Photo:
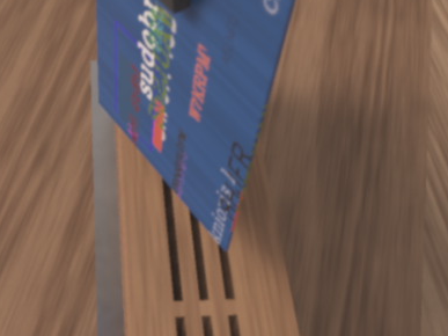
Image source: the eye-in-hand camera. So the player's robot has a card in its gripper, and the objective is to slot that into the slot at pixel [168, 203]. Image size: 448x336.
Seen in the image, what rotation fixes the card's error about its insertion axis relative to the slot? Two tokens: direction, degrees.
clockwise 31.1
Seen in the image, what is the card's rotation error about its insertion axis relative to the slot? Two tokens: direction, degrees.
anticlockwise 31.1
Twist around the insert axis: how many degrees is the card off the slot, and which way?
31.1°, counterclockwise
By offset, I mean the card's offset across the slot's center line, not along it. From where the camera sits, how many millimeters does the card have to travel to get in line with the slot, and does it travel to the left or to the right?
3 mm, to the right
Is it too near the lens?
No
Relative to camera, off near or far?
Far
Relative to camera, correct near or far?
Near
